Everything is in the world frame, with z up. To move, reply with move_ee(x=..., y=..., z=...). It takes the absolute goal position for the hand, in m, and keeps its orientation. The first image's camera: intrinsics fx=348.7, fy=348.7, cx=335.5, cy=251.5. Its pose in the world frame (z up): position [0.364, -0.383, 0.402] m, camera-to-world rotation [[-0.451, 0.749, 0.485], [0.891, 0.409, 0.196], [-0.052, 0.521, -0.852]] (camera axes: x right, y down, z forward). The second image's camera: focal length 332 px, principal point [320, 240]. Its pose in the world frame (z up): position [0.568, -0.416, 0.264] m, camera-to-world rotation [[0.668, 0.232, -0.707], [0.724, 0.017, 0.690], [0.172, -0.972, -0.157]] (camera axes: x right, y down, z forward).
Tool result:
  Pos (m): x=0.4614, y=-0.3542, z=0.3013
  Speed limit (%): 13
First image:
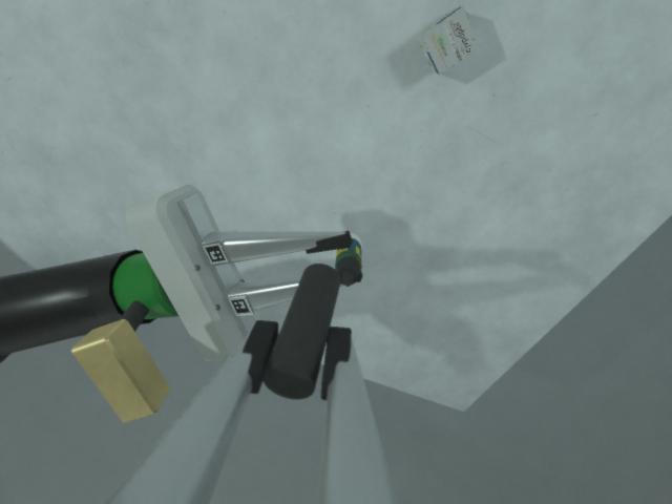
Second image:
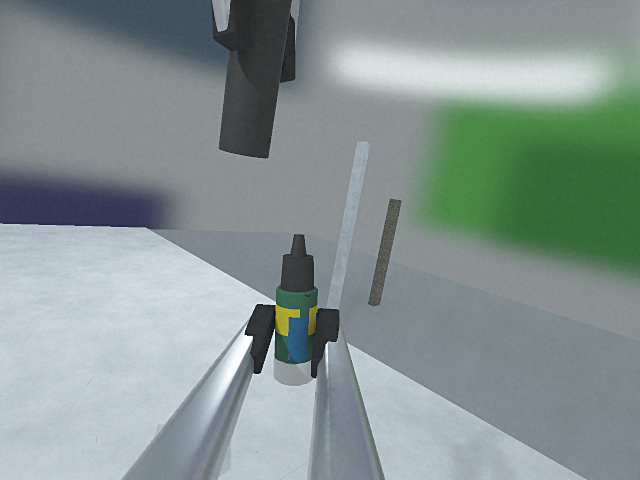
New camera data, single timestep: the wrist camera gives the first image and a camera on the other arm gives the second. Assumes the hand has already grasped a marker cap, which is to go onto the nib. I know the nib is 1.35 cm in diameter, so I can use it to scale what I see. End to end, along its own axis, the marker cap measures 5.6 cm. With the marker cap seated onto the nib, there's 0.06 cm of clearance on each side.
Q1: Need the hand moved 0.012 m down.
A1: move_ee(x=0.4614, y=-0.3542, z=0.2893)
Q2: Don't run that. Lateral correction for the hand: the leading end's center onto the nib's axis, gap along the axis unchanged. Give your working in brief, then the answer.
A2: Now at x=0.4614, y=-0.3542, z=0.3013
Move by x=0.0109, y=0.0186, z=0.0026
x: 0.4614 + 0.0109 = 0.4723
y: -0.3542 + 0.0186 = -0.3356
z: 0.3013 + 0.0026 = 0.3039
So: move_ee(x=0.4723, y=-0.3356, z=0.3039)
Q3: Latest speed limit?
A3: 13%
